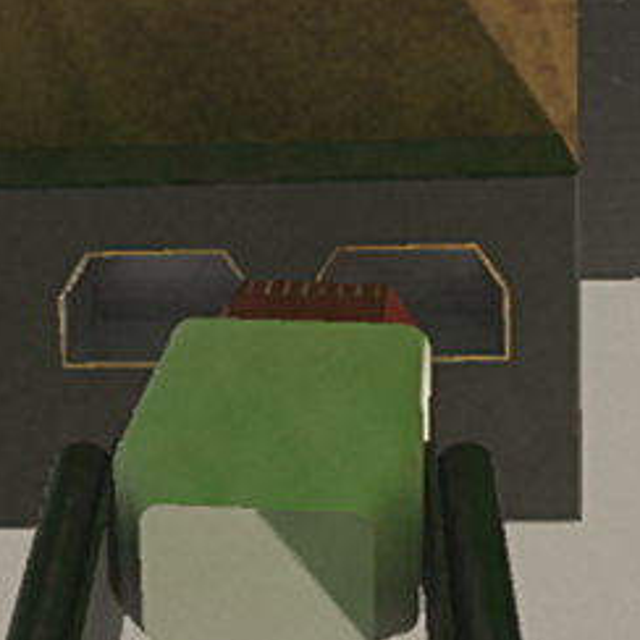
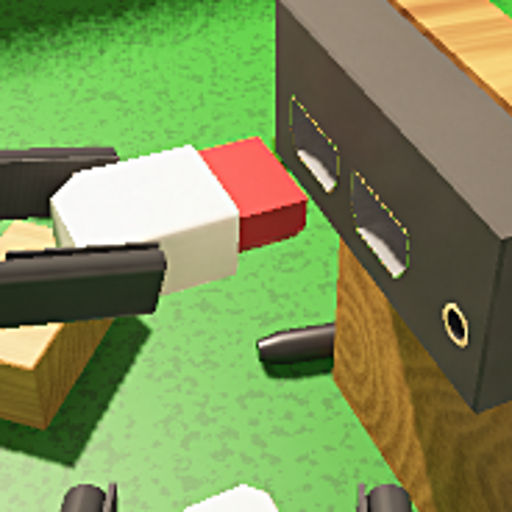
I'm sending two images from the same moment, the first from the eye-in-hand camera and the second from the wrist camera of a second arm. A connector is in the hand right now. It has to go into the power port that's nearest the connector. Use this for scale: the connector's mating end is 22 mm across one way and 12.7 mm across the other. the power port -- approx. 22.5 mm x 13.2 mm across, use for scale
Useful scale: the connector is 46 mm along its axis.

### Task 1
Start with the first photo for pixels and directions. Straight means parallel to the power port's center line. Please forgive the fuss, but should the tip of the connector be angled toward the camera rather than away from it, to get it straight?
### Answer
No

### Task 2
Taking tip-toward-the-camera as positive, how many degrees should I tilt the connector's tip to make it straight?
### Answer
-4 degrees

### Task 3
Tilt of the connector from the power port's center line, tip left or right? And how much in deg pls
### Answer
2° right

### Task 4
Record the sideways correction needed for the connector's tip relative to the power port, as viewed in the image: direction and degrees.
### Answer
Left, 2°

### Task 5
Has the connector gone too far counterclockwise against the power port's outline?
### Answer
No

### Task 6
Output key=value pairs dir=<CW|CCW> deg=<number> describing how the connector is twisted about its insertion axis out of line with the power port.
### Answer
dir=CW deg=2

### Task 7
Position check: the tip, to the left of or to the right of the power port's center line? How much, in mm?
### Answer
9.8 mm left
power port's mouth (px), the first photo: [407, 303]
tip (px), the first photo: [316, 336]
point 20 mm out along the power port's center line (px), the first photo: [408, 368]
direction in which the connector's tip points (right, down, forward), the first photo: [0.09, -0.23, 0.97]
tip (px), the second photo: [281, 190]
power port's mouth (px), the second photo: [312, 147]
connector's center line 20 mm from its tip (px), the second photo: [191, 214]
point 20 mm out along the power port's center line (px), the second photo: [227, 171]
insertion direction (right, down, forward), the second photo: [0.91, -0.27, 0.33]
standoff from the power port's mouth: 12.1 mm
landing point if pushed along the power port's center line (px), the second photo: [333, 175]
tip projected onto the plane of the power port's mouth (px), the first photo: [322, 300]

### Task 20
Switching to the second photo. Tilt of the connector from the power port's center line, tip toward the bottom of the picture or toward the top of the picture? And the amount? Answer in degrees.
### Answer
1° down

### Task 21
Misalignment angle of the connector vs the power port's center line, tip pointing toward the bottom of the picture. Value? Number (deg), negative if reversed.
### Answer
1
